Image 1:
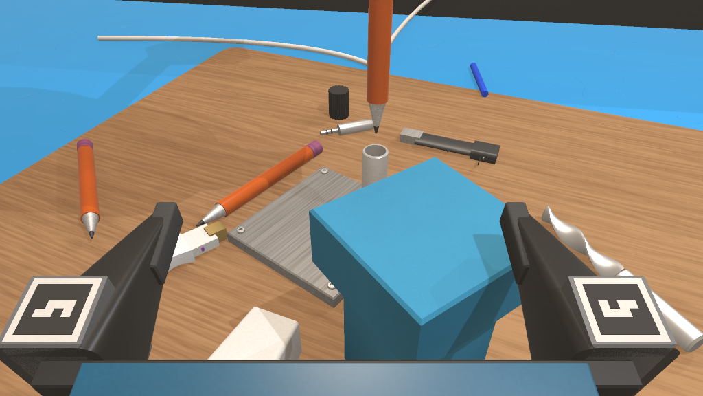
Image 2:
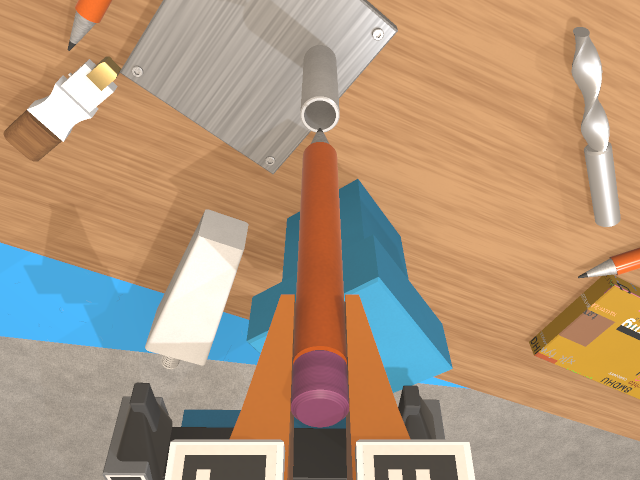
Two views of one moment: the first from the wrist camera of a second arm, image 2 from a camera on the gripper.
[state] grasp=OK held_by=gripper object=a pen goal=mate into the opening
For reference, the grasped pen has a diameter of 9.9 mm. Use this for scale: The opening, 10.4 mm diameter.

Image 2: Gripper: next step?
It's lined up and straight, so guide it straight in.
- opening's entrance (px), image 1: (375, 150)
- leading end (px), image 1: (376, 133)
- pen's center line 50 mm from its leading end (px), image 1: (379, 28)
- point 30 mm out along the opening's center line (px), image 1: (377, 94)
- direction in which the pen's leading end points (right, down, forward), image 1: [0.00, 0.78, 0.62]
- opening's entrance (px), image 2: (319, 115)
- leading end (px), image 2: (319, 129)
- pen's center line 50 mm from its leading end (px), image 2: (319, 223)
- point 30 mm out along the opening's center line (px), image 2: (319, 161)
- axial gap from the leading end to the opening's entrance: 9.9 mm
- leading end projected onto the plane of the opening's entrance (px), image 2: (319, 115)
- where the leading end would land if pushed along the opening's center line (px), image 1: (375, 150)

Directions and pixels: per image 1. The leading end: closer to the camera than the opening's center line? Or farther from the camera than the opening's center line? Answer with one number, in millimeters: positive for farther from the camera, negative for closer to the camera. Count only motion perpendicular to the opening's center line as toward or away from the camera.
0.0
